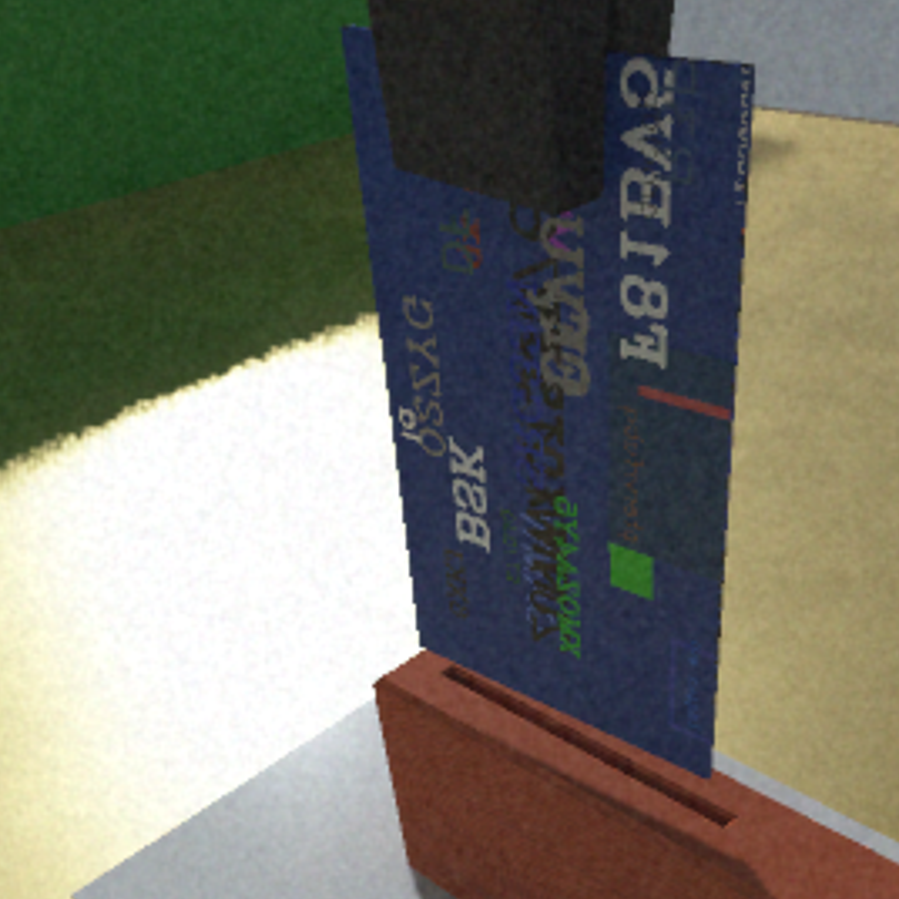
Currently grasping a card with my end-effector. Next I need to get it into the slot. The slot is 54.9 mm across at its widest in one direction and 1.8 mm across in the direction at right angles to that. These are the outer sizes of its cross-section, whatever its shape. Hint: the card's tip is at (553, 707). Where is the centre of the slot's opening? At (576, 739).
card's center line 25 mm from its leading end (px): (547, 559)
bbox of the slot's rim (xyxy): [447, 669, 728, 822]
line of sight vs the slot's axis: 49°
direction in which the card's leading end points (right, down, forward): [0.01, 0.81, 0.58]
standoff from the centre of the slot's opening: 5.6 mm
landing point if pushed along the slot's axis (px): (556, 736)
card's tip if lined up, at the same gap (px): (574, 710)
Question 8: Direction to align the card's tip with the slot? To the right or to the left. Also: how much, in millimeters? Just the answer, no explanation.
3.0 mm right
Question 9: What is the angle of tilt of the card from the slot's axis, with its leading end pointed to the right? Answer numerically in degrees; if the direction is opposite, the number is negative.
-2
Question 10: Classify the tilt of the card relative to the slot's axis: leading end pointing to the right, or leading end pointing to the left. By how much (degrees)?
2° left
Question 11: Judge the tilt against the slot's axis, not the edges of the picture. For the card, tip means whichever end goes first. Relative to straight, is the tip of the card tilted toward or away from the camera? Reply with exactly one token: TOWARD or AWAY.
TOWARD
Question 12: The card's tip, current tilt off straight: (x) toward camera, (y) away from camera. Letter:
x
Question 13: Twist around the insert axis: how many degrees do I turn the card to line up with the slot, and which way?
3°, clockwise
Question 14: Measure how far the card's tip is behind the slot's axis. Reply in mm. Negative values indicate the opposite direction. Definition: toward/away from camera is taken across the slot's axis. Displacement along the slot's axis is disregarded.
1.1
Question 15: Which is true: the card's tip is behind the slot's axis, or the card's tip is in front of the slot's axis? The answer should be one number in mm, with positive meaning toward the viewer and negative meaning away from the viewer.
-1.1
